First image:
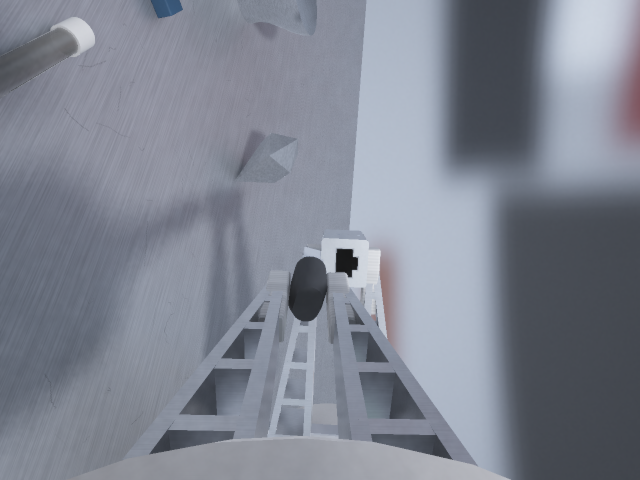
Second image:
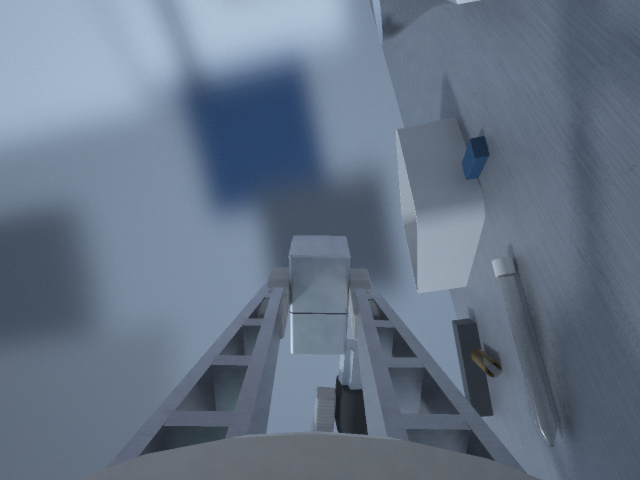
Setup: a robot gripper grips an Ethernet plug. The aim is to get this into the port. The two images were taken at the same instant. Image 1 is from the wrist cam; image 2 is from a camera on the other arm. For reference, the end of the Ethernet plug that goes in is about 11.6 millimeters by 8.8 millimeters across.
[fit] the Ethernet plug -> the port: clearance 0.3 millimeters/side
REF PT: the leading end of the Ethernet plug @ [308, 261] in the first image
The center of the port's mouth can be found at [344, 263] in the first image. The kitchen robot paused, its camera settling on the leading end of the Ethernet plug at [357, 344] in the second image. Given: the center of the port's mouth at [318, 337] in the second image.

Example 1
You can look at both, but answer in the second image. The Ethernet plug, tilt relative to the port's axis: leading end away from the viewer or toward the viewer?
Away
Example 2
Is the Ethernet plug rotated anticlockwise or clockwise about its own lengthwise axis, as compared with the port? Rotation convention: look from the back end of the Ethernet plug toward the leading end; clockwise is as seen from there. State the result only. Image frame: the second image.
Clockwise
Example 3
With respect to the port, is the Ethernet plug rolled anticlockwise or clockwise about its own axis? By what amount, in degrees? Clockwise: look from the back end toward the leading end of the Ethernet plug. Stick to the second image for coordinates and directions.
14° clockwise
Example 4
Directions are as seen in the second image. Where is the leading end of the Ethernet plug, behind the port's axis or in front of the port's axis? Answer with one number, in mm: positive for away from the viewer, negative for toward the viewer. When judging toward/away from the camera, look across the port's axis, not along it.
1.5
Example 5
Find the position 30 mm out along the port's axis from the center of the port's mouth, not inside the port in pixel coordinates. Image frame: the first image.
[346, 279]
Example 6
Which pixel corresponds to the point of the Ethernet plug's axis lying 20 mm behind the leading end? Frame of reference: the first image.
[308, 282]
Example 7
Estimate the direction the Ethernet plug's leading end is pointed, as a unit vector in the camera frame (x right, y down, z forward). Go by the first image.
[-0.01, -0.34, 0.94]
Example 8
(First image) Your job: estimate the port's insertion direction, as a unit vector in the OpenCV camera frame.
[0.04, -0.13, 0.99]
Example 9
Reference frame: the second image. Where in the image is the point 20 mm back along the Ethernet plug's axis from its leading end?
[352, 393]
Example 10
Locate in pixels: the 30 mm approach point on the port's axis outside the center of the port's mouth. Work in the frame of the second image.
[317, 401]
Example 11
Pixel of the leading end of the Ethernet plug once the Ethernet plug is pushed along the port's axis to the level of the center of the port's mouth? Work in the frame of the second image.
[357, 336]
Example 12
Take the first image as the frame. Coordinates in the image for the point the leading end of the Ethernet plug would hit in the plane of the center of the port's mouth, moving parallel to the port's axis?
[309, 259]
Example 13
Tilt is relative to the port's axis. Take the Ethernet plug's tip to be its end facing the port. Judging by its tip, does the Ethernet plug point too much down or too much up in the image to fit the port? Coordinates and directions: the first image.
up
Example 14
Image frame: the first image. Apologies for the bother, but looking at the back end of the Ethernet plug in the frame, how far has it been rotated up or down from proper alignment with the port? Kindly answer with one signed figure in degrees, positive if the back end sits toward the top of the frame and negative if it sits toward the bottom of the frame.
-12°
